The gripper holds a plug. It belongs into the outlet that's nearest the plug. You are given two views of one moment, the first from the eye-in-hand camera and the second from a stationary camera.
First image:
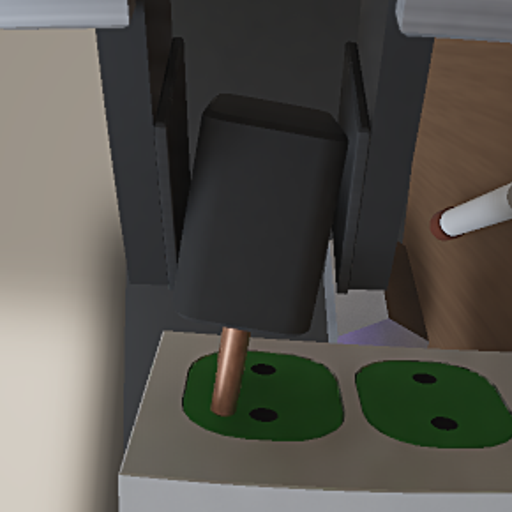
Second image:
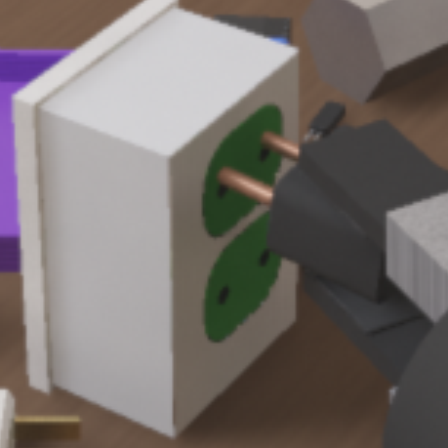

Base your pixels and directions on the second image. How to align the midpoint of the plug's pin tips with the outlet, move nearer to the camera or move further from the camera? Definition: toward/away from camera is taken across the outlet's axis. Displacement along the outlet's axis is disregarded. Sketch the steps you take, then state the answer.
The second image: leading end at (242, 155), outlet at (244, 170)
The first image: leading end at (225, 387), outlet at (263, 390)
Let g be the gap along the axis, d the offset away from the second image's camera, and s the offset downward in the second image
s ≈ -3.3 mm
In the second image it looks -1.6 mm out along the axis: 0.89 g + 0.45 d = -1.6
In the first image it looks -7.0 mm across the axis (right is positive): 0.6 d + 0.8 s = -7.0
Solving: g = 1.9 mm, d = -7.3 mm
So: further

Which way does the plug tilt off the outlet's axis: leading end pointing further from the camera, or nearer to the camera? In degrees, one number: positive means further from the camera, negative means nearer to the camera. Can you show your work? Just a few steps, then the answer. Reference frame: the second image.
If it were straight, the plug would be seen about 63° from end-on
It's seen about 66° from end-on
Its tail end leans 66 - 63 = 3° further from the camera, so its leading end points nearer to the camera
So: -3

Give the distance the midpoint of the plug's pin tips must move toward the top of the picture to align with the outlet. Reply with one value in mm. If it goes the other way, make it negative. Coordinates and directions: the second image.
-3.3

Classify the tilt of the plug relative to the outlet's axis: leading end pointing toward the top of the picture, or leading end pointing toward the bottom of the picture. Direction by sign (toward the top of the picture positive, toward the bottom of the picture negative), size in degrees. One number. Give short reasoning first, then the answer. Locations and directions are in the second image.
Leading end at (242, 155)
20 mm back along its center line: (310, 187)
If it were straight, that would be at (311, 181)
The difference has a component of 6.6 px toward the bottom of the picture
At about 4.13 px/mm, that's 6.6 / 4.13 = 1.6 mm
Its tail end leans asin(1.6 / 20) = 5° that way, so its leading end points toward the top of the picture
So: 5
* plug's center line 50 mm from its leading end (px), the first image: (275, 115)
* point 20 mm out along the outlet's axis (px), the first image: (272, 291)
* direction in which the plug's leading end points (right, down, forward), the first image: [-0.18, 0.95, 0.25]
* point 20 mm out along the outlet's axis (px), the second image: (312, 195)
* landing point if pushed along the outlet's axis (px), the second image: (236, 153)
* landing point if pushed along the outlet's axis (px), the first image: (224, 396)
